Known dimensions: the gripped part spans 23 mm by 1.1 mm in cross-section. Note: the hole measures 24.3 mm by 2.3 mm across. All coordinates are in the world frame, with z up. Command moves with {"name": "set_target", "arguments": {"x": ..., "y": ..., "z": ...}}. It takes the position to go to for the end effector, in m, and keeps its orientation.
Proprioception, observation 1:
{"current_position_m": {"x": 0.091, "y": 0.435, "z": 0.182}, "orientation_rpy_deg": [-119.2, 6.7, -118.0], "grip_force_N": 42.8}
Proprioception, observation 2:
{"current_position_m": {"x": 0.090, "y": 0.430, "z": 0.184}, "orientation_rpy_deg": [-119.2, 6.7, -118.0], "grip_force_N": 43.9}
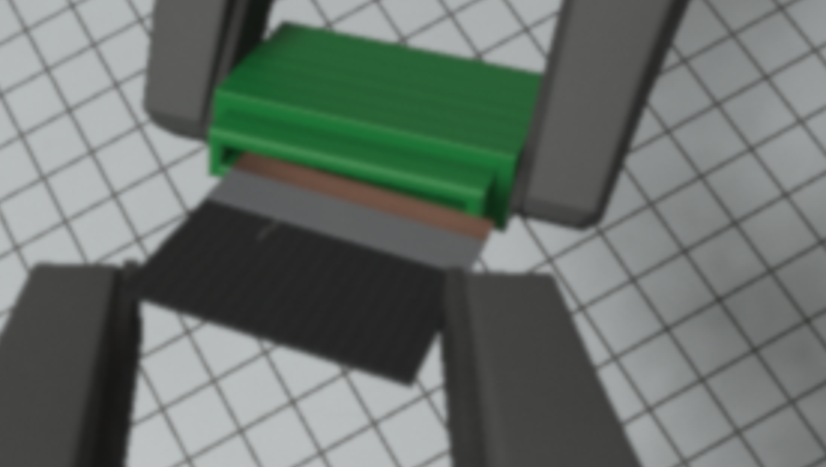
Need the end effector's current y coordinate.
0.430 m
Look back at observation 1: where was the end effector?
{"x": 0.091, "y": 0.435, "z": 0.182}
